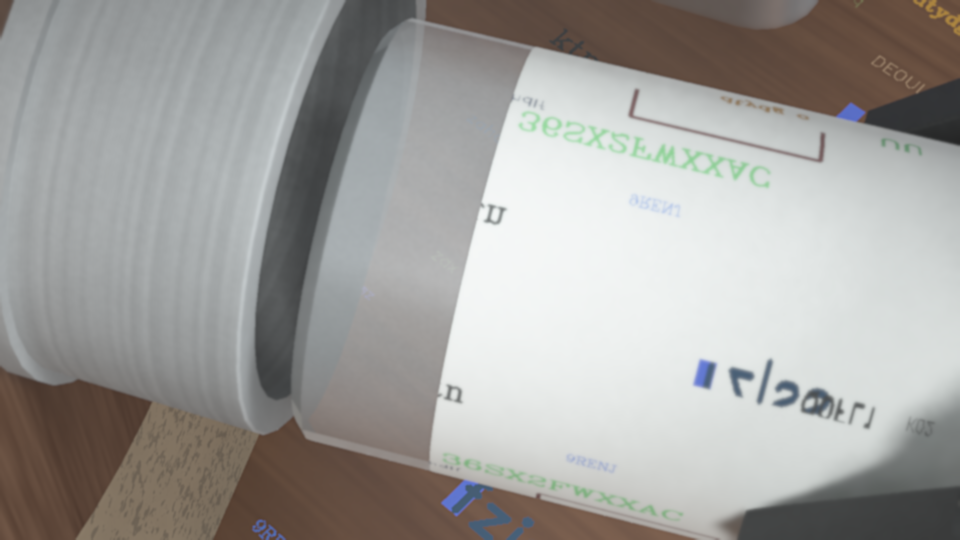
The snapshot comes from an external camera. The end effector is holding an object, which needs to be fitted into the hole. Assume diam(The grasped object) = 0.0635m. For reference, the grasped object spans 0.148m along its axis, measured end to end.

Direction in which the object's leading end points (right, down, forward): [-0.97, -0.24, 0.08]
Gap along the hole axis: 4 mm
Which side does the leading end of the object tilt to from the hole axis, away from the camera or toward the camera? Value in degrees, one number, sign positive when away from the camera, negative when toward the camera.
-4
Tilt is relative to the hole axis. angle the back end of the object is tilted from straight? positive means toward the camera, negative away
-4°
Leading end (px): [351, 227]
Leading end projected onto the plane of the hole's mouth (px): [323, 219]
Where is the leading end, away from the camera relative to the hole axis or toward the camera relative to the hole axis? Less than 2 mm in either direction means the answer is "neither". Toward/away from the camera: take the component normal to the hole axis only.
Toward
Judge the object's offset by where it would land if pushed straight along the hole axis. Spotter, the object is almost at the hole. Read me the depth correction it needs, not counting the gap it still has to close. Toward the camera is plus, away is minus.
-4 mm
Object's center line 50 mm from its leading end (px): [682, 308]
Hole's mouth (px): [342, 177]
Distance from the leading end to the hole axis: 8 mm
